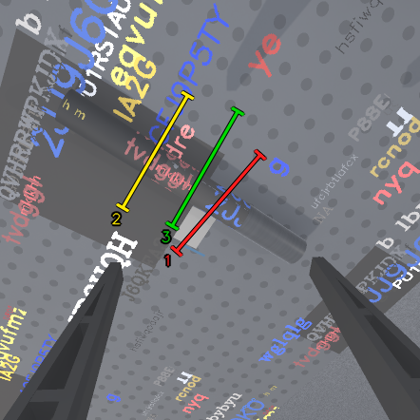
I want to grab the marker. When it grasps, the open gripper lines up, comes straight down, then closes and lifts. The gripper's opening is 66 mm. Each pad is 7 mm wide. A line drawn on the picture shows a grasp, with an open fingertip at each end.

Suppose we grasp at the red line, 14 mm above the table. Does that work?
No.
